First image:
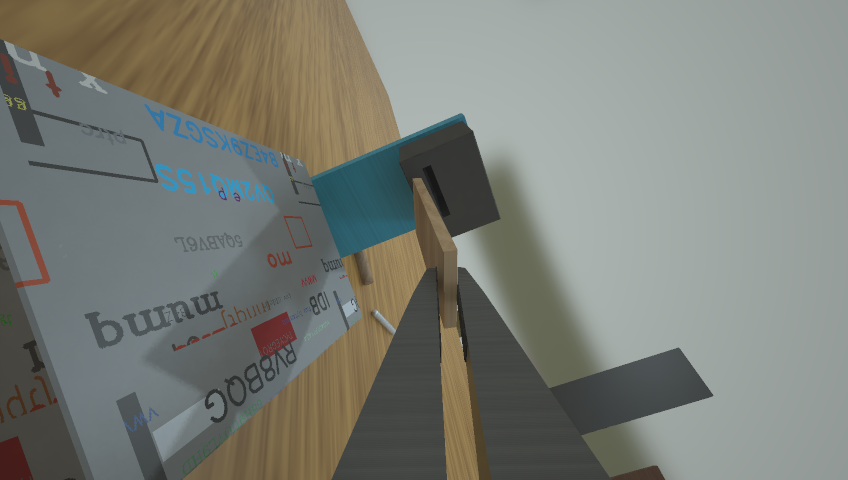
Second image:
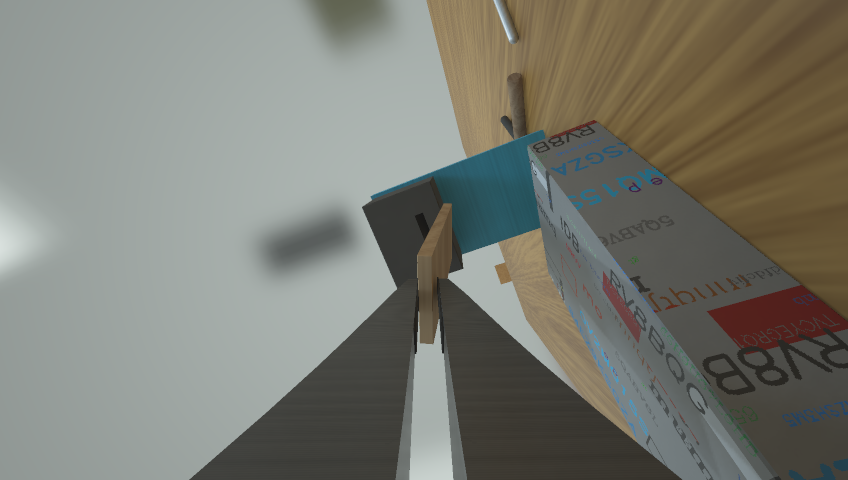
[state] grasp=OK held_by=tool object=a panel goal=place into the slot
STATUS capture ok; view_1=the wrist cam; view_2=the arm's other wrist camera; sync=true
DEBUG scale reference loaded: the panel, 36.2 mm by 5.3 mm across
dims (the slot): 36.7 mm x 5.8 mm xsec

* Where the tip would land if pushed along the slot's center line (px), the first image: (417, 203)
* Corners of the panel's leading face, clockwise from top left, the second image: (443, 203), (452, 203), (452, 257), (443, 257)
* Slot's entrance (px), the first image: (437, 192)
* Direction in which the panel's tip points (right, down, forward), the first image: [-0.16, -0.44, 0.89]
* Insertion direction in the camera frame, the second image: [0.07, -0.25, 0.96]
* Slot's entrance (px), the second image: (428, 239)
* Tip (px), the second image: (447, 231)
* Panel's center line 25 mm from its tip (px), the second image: (444, 243)
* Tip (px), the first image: (418, 205)
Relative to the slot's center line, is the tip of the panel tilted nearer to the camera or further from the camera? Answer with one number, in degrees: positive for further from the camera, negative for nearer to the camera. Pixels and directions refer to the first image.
1
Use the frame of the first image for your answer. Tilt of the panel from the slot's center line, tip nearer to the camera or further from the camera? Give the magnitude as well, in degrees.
Further, 1°
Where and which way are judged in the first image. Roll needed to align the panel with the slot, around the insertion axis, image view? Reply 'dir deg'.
ccw 20
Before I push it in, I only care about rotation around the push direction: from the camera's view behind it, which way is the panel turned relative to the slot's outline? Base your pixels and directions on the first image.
Clockwise
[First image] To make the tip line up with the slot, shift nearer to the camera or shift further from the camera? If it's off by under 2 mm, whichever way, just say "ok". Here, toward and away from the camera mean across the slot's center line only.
Nearer
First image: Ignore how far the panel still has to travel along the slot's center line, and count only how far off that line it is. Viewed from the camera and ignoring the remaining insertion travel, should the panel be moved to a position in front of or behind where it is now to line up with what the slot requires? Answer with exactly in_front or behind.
in_front
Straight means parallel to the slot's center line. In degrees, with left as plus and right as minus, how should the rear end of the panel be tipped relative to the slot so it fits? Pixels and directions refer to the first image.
+5°
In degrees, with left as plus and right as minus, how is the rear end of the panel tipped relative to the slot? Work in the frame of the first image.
-5°
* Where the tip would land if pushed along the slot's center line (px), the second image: (447, 229)
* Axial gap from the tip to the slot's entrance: 3.9 mm
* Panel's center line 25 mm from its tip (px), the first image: (423, 221)
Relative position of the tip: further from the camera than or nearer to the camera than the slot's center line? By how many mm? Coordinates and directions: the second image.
Nearer, 8.3 mm
